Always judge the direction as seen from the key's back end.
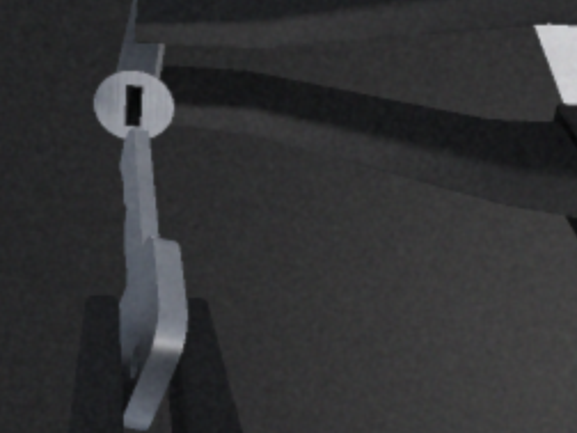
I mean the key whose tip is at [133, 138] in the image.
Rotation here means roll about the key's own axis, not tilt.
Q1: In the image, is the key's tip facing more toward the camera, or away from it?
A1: away
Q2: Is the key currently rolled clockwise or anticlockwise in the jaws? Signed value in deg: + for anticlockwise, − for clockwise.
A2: -15
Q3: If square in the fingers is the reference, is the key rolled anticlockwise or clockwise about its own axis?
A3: clockwise
